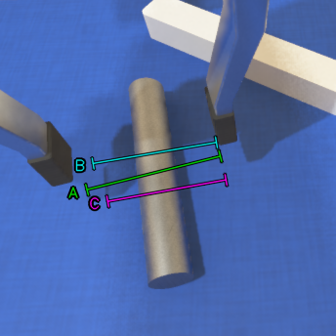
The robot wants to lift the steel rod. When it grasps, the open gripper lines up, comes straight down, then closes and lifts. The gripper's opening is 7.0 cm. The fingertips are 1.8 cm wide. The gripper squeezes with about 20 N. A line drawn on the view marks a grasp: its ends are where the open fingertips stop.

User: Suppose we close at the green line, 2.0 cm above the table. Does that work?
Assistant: No
